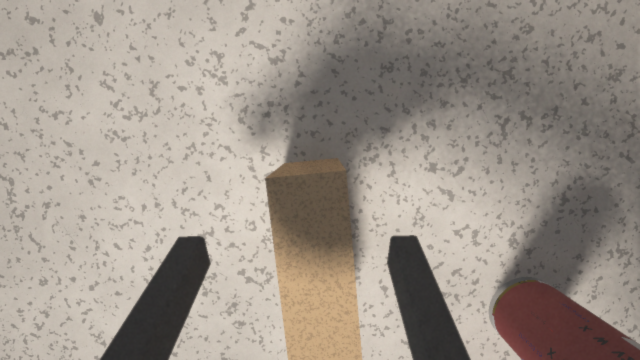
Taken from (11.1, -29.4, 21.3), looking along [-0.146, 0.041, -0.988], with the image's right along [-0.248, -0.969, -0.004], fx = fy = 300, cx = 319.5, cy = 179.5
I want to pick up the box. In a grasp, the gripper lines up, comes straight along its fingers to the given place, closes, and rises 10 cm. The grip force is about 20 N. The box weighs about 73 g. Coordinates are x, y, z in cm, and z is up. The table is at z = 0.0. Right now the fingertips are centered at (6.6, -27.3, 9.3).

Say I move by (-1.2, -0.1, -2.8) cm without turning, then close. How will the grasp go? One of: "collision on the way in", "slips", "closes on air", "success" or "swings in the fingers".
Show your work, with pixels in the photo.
Open fingertips: (236, 251) and (382, 250)
Their height above the table: 6.4 cm
Way in: clear.
The fingers overlap it by 1.2 cm from their tips.
Width at the pads: 3.9 cm
Once gripped, the pads press on it about 5° from head-on.
Weight: about 73 g
Center of mass: (317, 249)
The pads can hold that.
Answer: success
